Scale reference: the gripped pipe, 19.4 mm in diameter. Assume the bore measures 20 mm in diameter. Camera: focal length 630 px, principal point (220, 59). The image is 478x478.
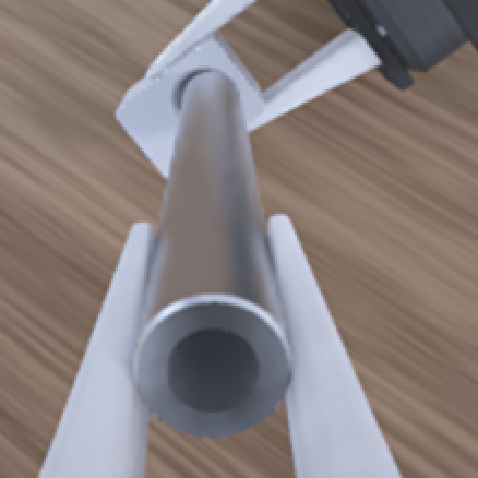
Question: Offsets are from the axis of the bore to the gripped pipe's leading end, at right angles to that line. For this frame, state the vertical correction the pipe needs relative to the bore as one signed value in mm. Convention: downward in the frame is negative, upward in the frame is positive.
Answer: -2.0 mm

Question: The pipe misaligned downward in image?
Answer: No

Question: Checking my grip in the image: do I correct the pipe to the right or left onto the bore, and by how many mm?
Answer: Left, 2.7 mm
